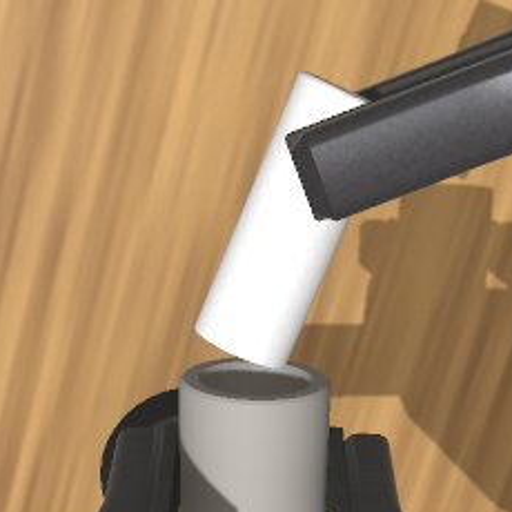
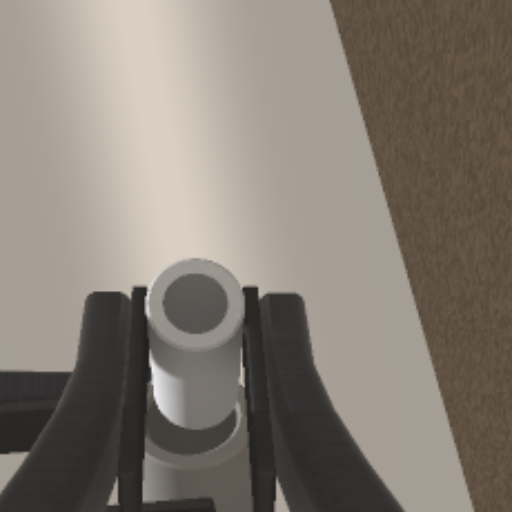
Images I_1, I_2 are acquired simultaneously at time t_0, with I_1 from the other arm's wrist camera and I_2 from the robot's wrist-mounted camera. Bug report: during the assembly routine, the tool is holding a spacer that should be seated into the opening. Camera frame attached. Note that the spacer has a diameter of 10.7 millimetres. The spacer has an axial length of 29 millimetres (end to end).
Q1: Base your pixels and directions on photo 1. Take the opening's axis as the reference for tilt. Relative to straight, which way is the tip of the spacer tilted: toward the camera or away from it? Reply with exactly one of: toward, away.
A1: toward
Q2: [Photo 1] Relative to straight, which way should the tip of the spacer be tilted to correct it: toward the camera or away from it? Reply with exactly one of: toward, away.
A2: away
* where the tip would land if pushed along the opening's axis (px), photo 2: (197, 405)
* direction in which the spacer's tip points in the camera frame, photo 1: [-0.41, 0.85, 0.32]
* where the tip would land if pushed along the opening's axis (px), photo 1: (240, 375)
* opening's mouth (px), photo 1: (255, 378)
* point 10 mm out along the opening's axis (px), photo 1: (257, 287)
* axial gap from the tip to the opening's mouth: 3.3 mm
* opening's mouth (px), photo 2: (191, 416)
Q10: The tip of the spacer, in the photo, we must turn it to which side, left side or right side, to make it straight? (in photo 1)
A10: right
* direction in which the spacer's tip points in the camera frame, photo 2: [-0.10, 0.25, 0.96]
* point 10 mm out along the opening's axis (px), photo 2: (185, 364)
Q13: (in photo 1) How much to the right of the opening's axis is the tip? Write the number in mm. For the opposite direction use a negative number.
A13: -1.7
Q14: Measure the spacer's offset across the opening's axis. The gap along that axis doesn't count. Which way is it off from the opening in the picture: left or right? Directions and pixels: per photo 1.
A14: Left
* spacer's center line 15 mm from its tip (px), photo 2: (195, 347)
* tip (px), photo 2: (196, 388)
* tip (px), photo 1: (240, 346)
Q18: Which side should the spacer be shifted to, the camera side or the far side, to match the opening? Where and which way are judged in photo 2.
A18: The camera side, 1.6 mm.
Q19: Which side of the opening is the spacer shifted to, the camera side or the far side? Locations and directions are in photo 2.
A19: The far side, 1.6 mm.
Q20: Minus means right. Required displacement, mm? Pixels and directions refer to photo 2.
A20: 1.0 mm
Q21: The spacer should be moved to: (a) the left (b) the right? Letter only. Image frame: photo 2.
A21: a
